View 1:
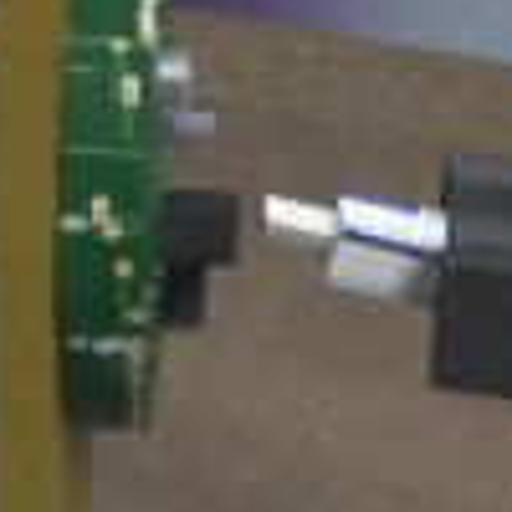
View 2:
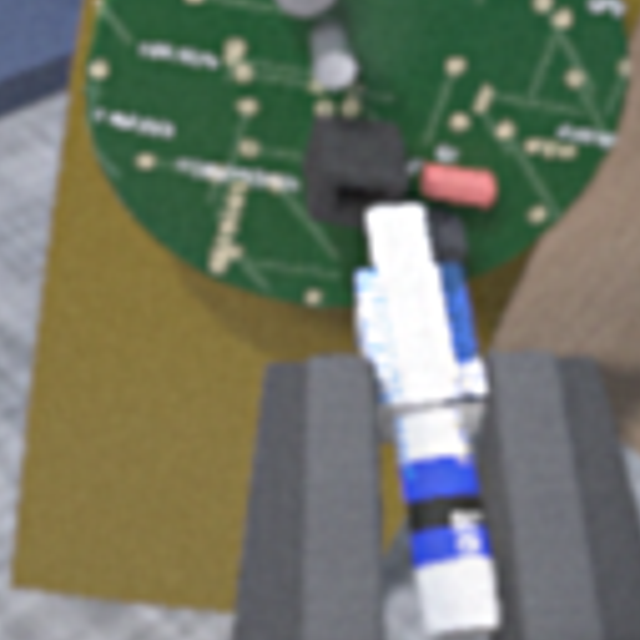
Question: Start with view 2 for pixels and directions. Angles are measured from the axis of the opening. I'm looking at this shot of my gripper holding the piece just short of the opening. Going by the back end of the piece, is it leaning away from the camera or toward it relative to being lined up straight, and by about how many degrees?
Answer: Away from the camera, 14°
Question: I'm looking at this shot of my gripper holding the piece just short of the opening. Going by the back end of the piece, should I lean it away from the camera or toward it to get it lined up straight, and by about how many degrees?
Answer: Toward the camera, 14°
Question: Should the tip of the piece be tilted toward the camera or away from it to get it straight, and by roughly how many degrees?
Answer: Away from the camera, 14°
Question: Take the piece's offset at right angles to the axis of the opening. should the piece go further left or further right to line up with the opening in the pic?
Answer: further left
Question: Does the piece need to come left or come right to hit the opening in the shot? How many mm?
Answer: Left, 4 mm
